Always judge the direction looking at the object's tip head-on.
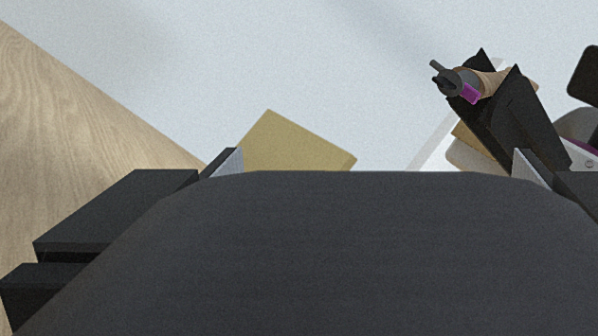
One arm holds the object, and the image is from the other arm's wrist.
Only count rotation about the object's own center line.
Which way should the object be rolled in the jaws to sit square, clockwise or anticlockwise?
anticlockwise
